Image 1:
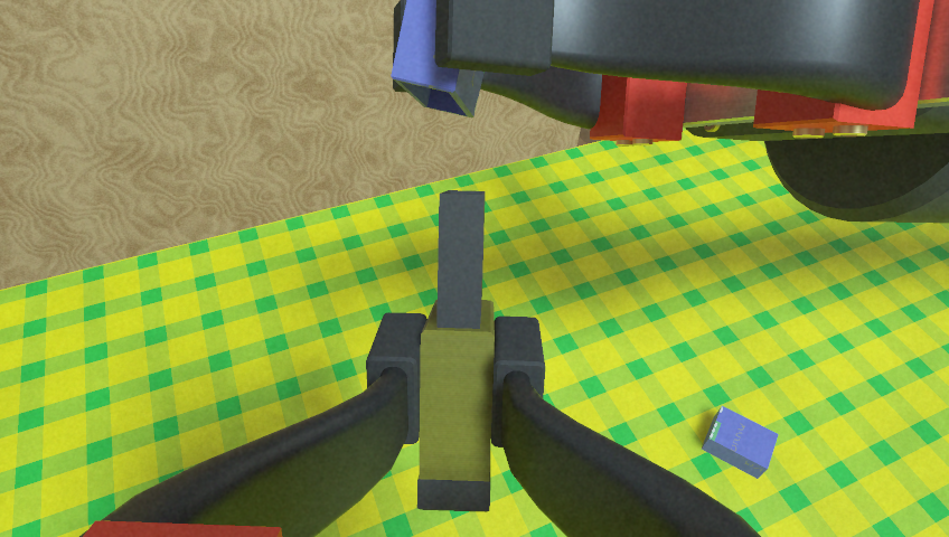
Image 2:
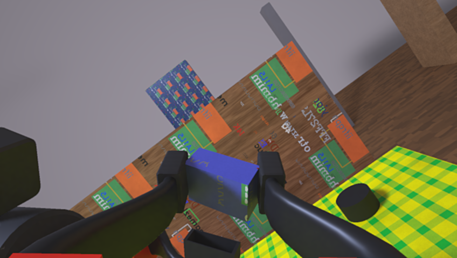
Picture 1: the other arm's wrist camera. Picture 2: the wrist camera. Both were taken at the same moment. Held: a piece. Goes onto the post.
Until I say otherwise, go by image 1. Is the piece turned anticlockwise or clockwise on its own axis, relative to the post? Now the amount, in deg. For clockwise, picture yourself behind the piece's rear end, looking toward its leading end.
Clockwise, 6°

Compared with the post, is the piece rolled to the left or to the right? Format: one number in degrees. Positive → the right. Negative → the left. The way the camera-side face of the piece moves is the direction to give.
-6

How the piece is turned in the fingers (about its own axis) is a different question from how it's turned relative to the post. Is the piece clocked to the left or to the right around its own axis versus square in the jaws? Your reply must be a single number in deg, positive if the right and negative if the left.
-26

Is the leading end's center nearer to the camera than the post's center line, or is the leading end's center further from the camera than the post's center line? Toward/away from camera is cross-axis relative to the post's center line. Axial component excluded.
Further

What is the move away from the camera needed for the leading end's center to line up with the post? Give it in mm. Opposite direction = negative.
-3.0

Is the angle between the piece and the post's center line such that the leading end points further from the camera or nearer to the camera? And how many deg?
Nearer, 2°

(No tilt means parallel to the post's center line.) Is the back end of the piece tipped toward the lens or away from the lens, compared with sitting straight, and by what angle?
Away from the lens, 2°

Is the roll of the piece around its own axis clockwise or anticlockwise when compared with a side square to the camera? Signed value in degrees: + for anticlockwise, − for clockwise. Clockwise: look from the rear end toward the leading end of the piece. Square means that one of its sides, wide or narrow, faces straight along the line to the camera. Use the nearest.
-13

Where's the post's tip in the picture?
(464, 192)

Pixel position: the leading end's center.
(436, 100)

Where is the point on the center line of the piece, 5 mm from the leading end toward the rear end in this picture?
(442, 72)

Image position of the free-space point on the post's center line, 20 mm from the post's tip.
(467, 75)

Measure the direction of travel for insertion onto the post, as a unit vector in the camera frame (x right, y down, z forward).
[-0.03, 0.99, 0.17]

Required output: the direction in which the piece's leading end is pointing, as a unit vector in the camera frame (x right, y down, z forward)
[-0.23, 0.97, 0.12]

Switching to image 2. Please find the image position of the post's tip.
(211, 240)

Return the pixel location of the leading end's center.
(223, 201)

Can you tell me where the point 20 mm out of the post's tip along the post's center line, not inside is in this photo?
(211, 199)

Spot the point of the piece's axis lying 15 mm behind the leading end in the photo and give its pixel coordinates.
(221, 172)

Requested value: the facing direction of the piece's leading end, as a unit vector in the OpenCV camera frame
[0.02, 0.82, 0.57]

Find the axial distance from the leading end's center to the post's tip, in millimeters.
16.0 mm

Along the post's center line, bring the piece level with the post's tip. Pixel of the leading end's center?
(223, 233)

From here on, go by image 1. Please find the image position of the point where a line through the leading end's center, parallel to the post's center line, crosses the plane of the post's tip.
(435, 190)
